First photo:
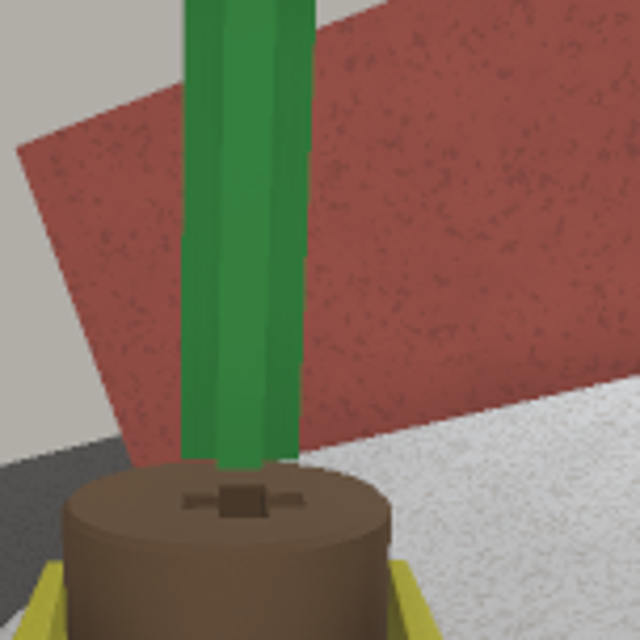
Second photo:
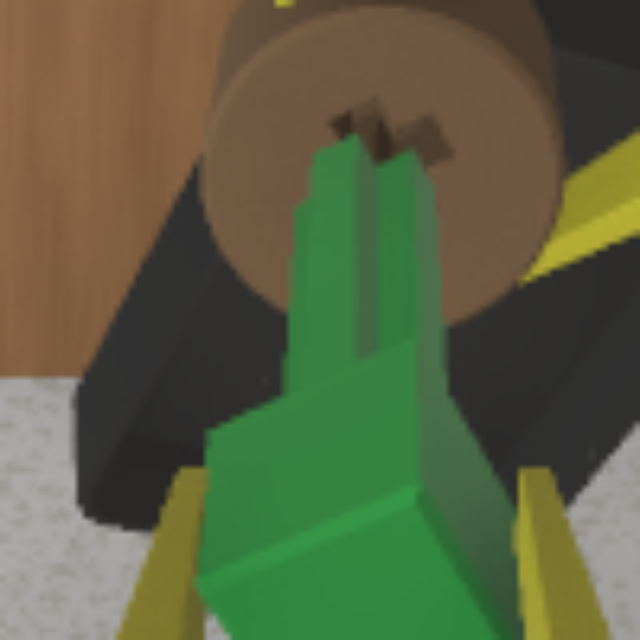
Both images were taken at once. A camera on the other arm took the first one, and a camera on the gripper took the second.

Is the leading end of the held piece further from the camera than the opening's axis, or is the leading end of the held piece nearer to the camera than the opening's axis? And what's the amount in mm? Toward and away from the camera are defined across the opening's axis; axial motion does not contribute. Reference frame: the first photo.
Further, 2 mm

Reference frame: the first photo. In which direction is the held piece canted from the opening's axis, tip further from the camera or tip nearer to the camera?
Further

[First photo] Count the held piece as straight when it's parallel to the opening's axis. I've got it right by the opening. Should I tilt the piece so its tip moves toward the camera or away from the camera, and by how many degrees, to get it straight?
Tip toward the camera, 2°

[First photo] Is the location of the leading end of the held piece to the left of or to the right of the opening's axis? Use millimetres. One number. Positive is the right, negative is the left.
0

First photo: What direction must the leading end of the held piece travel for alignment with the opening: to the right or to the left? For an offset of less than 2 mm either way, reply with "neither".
neither

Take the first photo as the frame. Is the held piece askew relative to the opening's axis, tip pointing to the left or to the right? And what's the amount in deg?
Left, 1°

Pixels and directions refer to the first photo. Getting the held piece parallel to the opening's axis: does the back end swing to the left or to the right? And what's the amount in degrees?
Left, 1°

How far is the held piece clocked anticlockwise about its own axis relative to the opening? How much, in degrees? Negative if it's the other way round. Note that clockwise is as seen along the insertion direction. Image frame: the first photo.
-1

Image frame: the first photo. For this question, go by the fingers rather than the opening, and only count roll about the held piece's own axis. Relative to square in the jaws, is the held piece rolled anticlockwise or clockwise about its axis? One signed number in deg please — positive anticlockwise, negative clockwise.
28

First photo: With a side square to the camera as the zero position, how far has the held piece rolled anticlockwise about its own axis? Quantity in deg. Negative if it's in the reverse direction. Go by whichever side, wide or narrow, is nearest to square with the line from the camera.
0
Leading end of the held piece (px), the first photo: (239, 453)
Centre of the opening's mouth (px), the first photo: (241, 500)
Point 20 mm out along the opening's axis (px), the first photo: (241, 336)
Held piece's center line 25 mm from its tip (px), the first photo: (244, 244)
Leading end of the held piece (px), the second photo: (365, 197)
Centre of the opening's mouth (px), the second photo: (384, 164)
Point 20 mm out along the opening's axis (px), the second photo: (381, 251)
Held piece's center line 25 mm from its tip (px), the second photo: (365, 304)
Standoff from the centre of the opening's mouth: 5 mm
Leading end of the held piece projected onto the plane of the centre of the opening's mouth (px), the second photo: (366, 175)
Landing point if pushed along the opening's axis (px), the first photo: (239, 495)
